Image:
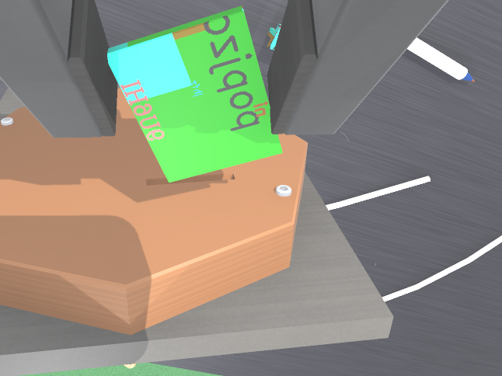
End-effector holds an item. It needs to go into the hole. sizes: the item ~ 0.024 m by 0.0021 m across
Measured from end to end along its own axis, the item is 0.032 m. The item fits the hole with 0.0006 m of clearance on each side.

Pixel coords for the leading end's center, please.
(224, 165)
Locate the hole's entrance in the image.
(190, 179)
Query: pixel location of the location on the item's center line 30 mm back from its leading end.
(175, 40)
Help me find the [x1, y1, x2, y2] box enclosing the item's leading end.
[169, 146, 283, 183]
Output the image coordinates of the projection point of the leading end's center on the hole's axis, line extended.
(189, 103)
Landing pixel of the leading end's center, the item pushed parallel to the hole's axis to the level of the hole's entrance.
(222, 254)
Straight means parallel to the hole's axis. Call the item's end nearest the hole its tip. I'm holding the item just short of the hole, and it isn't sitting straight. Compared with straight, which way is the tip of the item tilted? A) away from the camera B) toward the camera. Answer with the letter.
A
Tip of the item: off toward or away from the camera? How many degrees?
Away, 14°
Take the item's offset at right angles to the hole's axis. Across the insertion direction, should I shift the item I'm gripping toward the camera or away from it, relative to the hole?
I should shift it away from the camera.
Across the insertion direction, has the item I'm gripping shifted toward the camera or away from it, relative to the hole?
It has shifted toward the camera.
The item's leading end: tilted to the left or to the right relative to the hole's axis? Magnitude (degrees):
Right, 17°
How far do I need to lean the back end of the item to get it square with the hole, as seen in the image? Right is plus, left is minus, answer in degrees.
17°
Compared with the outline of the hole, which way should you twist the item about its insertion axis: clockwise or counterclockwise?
Twist it counterclockwise.
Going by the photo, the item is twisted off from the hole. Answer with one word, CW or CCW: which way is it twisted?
CW
